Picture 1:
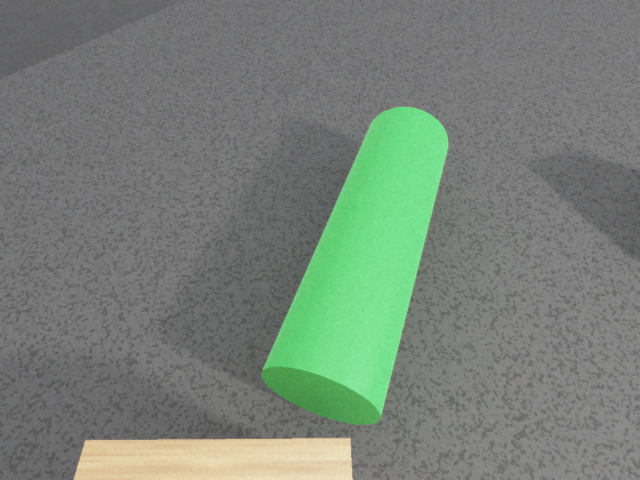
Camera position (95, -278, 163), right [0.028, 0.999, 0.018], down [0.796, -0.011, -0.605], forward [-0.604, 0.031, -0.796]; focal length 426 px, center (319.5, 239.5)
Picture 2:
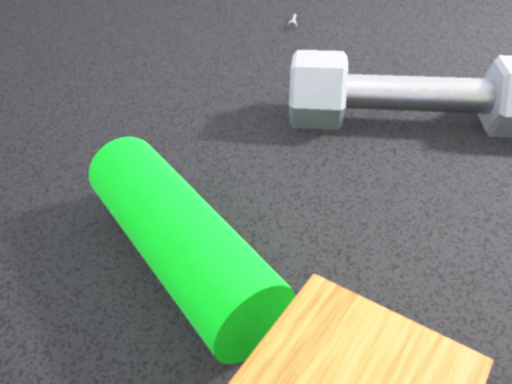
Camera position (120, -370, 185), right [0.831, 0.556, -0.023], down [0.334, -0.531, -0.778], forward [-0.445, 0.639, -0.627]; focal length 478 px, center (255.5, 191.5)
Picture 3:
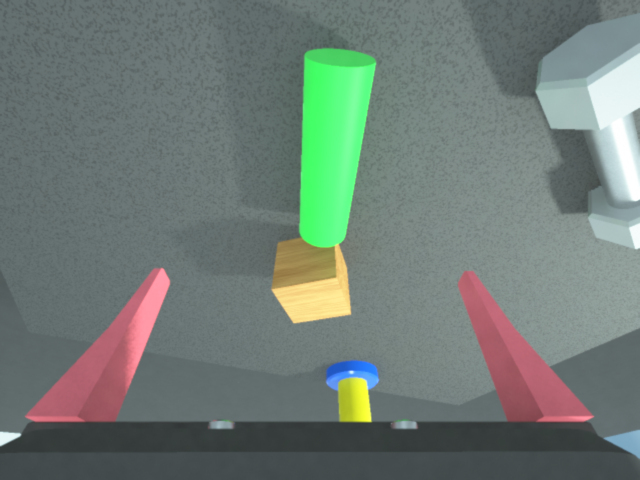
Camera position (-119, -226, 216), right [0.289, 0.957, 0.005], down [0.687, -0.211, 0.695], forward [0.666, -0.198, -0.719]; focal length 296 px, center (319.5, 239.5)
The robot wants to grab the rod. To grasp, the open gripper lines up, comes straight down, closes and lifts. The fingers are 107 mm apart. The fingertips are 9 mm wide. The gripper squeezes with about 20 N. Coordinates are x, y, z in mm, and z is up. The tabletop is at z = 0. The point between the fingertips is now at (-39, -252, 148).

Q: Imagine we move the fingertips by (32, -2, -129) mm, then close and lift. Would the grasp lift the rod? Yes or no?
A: Yes

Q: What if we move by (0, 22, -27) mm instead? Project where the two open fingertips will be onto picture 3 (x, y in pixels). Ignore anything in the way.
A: (235, 213) and (493, 216)

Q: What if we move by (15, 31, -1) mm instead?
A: (264, 282) and (546, 284)
